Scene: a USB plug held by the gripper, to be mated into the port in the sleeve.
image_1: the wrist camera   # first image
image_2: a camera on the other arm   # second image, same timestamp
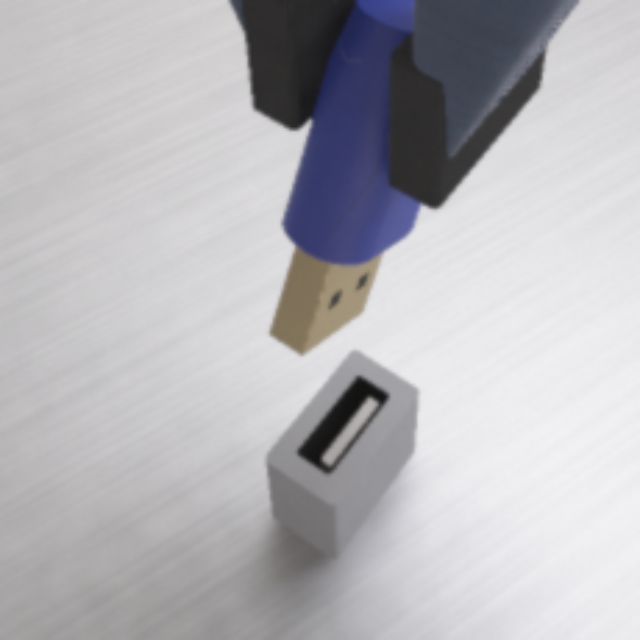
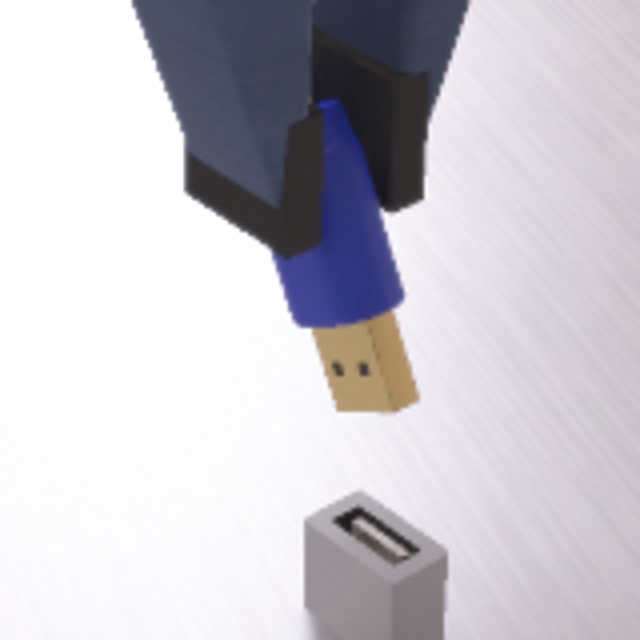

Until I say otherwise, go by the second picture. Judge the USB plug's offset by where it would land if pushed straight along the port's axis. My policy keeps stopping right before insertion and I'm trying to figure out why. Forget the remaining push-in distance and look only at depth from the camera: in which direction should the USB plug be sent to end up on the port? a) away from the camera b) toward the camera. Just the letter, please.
a

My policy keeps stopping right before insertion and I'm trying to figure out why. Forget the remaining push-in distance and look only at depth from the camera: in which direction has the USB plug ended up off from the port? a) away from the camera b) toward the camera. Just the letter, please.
b

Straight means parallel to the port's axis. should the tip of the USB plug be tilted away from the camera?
yes

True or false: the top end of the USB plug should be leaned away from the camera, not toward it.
False

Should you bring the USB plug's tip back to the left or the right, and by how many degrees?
The left, 18°
